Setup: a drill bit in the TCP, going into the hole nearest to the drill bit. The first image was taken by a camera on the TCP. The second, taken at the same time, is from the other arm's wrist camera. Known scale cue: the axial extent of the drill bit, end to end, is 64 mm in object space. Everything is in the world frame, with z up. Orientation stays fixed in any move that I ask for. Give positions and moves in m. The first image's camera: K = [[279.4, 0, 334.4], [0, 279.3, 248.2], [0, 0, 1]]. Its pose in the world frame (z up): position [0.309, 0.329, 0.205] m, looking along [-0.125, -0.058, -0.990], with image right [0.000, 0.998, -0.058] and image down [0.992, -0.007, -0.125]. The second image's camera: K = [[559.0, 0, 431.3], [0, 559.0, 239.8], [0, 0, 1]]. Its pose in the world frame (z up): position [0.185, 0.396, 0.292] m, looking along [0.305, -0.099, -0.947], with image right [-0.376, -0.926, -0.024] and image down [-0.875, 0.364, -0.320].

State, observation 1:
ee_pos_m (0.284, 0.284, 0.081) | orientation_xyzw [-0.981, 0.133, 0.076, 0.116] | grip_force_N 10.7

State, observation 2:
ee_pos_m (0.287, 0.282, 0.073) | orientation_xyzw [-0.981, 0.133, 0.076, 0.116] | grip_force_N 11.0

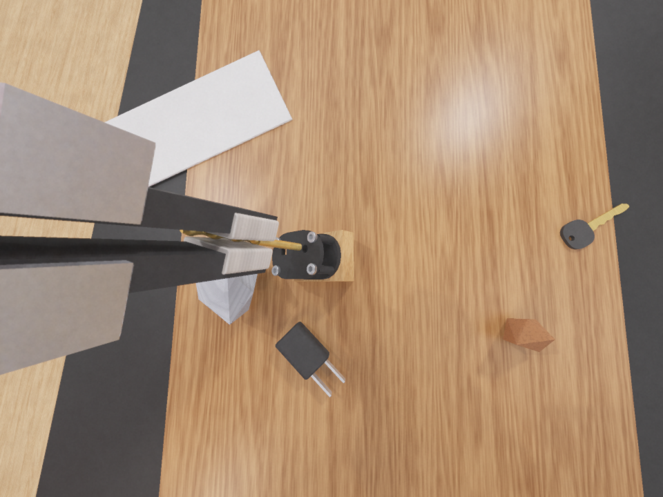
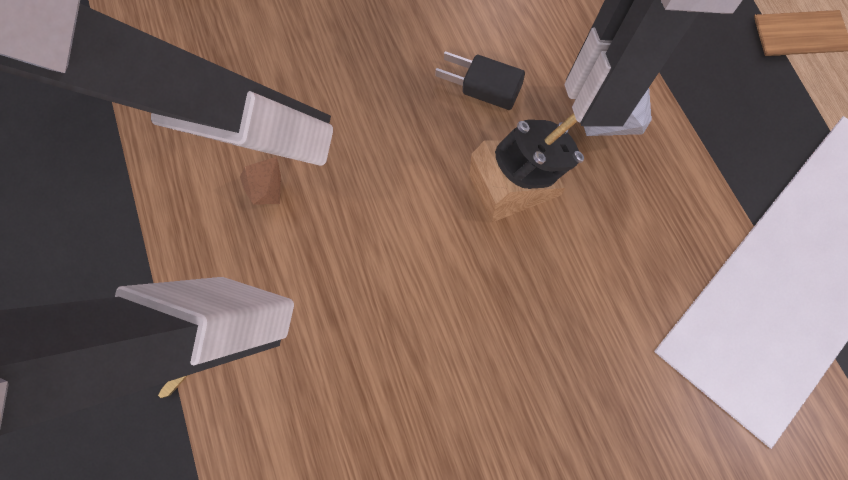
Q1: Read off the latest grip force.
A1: 11.0 N
